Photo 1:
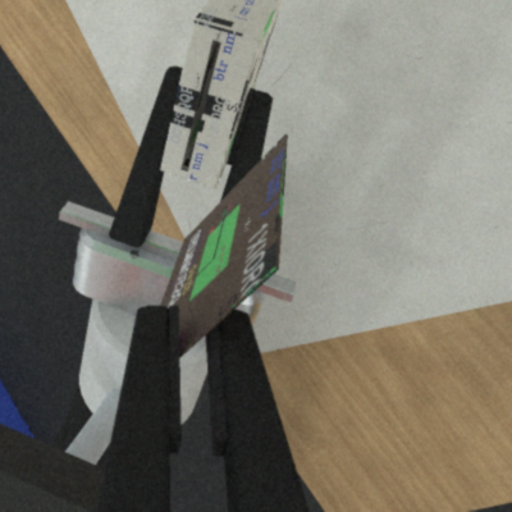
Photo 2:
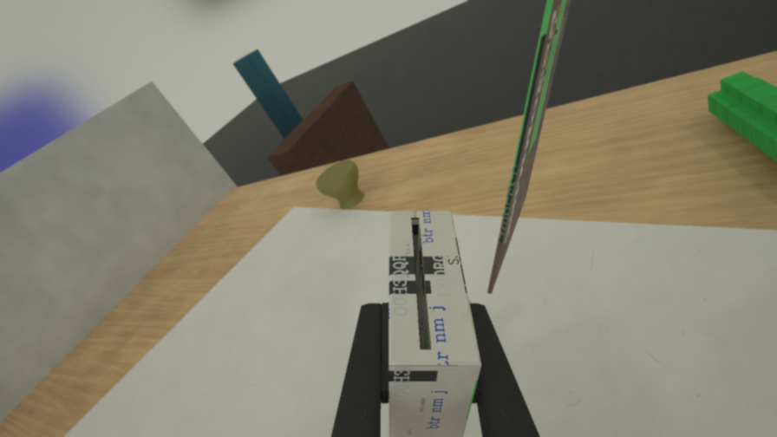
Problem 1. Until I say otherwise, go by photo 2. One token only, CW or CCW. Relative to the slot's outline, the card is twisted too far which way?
CW
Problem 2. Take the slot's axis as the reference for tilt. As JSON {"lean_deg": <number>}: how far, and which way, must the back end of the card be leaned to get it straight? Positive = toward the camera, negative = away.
{"lean_deg": 12}
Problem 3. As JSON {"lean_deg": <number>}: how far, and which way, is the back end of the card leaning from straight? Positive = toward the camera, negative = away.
{"lean_deg": -12}
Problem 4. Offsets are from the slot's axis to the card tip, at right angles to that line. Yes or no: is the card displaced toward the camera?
Yes
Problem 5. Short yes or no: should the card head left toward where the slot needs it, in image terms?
Yes
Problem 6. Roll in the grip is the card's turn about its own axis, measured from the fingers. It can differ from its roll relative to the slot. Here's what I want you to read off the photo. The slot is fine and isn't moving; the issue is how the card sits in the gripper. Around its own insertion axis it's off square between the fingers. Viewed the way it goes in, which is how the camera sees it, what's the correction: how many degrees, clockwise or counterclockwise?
35 degrees counterclockwise
